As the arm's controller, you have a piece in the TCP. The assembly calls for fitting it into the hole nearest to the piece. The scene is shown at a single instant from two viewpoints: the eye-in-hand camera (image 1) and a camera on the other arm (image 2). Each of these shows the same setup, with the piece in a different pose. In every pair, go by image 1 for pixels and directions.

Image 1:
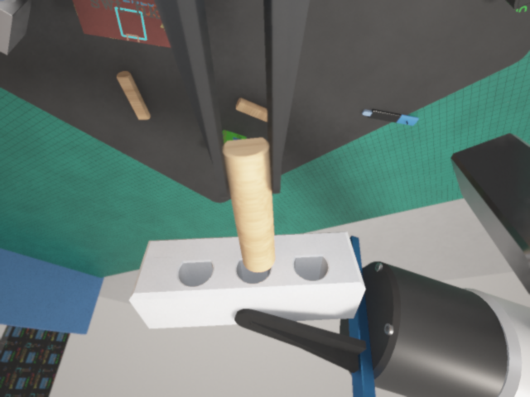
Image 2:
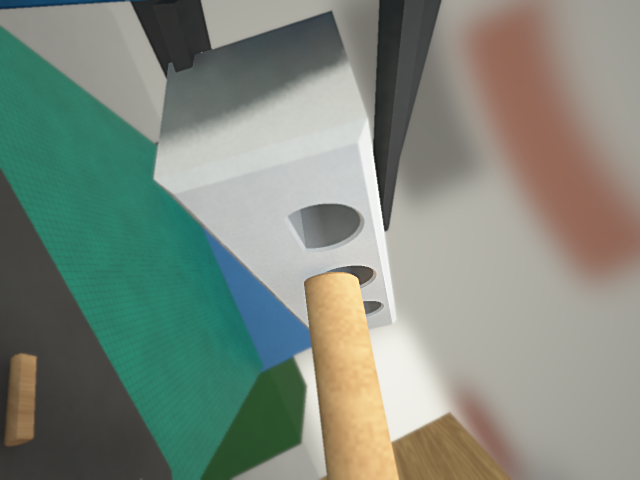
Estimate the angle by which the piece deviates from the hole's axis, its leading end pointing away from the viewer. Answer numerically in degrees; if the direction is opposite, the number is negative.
-1
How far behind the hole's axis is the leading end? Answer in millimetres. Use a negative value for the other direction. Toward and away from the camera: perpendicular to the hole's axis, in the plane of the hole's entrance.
3.7
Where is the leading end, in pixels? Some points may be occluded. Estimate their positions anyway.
(259, 259)
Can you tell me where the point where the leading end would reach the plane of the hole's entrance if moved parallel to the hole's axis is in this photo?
(259, 259)
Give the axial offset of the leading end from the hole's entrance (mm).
0.7

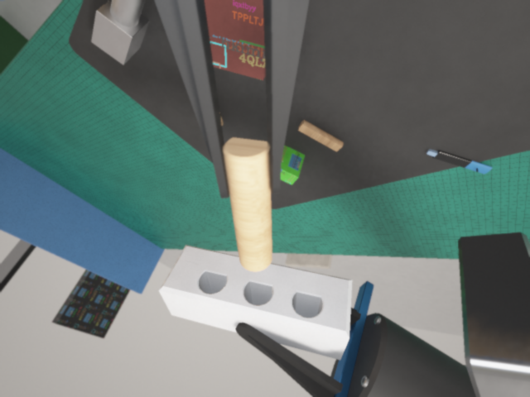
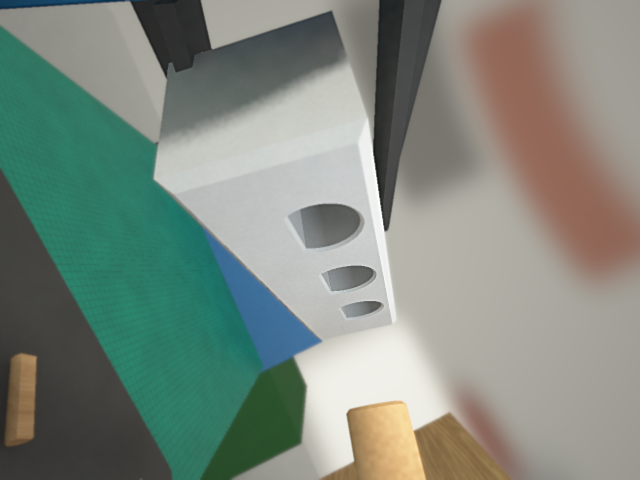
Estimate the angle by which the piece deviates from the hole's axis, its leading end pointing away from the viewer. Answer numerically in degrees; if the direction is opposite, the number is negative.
0
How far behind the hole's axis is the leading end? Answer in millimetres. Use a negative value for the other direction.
-0.2
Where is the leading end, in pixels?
(255, 258)
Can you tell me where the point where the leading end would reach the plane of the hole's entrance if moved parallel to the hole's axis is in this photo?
(258, 290)
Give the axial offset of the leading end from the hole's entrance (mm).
29.7

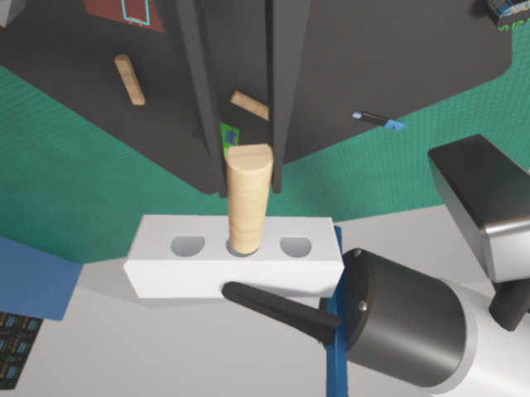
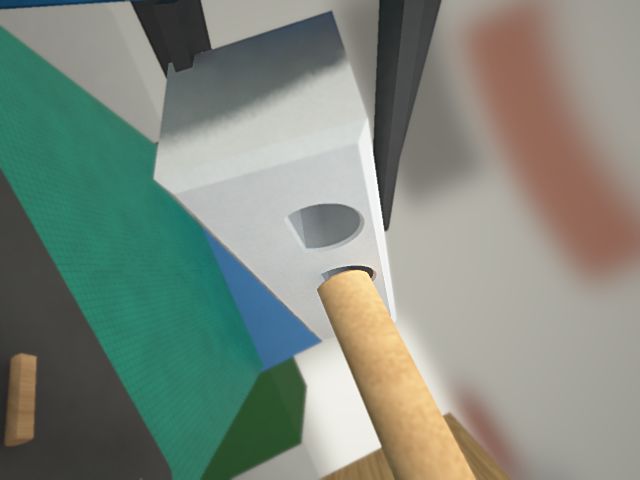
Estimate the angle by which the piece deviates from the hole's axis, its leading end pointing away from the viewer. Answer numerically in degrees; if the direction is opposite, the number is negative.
13
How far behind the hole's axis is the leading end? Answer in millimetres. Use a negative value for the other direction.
1.0
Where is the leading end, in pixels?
(245, 239)
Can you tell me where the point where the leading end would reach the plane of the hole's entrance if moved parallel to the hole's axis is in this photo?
(245, 241)
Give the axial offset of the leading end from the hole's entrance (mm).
1.7

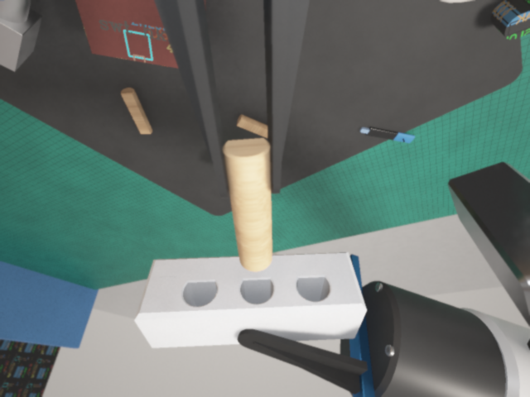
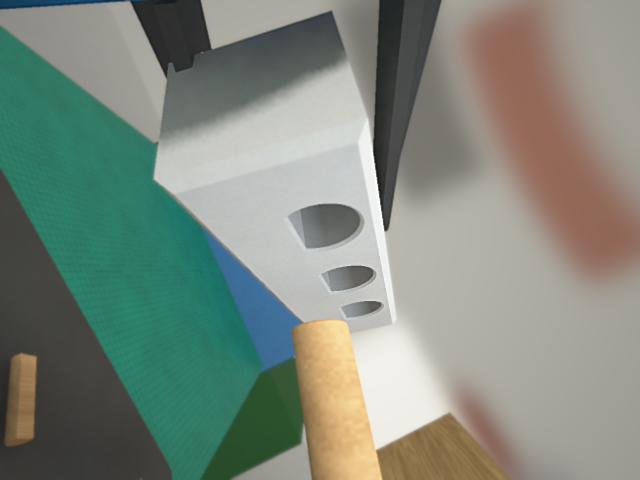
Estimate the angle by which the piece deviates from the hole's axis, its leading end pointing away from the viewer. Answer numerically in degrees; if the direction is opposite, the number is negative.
1
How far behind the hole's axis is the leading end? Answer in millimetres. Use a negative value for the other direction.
9.0
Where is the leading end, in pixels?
(255, 258)
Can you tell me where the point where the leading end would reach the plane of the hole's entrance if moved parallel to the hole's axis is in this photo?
(256, 271)
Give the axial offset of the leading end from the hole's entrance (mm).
10.5

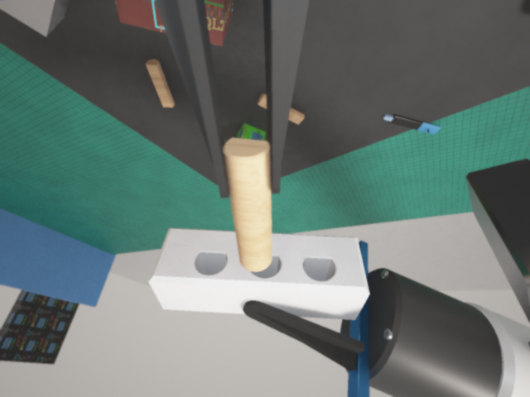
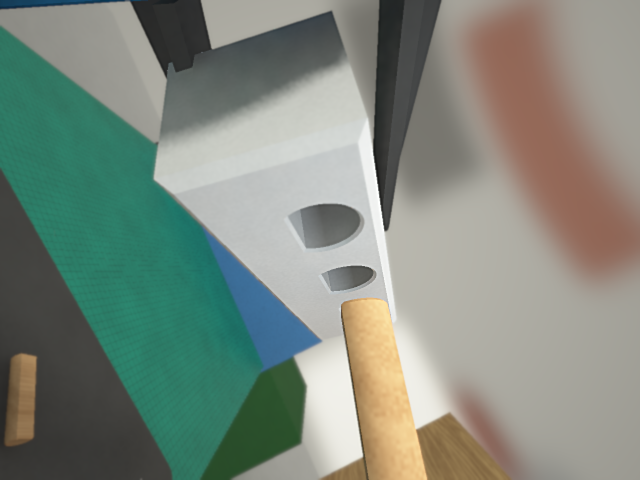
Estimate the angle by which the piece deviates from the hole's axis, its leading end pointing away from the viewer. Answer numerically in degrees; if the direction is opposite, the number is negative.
-2
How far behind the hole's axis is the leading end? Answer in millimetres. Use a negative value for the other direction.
-1.4
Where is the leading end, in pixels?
(255, 258)
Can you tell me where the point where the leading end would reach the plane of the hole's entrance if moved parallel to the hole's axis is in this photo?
(256, 265)
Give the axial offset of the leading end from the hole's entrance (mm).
6.1
